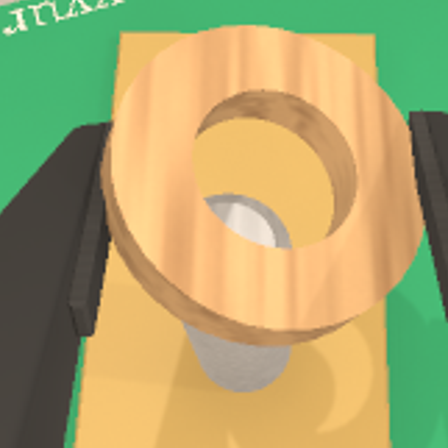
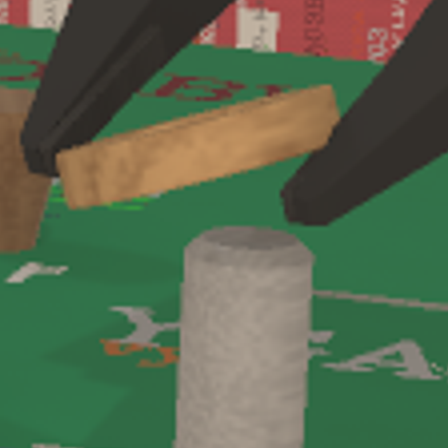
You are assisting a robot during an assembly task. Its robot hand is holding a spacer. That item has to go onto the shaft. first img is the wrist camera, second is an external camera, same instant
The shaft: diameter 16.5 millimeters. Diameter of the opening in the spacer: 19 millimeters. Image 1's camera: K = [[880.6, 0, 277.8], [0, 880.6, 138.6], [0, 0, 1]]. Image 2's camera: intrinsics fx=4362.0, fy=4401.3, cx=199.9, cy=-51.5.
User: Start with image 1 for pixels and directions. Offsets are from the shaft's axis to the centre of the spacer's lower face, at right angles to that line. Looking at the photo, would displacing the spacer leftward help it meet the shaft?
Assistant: Yes
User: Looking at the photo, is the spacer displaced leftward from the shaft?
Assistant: No
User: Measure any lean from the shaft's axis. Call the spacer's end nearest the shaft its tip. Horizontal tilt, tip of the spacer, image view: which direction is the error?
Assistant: Left
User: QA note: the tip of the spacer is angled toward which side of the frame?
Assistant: Left
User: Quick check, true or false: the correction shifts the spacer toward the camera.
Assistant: True
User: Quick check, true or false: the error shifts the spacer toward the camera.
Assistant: False
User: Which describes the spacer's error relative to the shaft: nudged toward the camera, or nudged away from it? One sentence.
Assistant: It's nudged away from the camera.
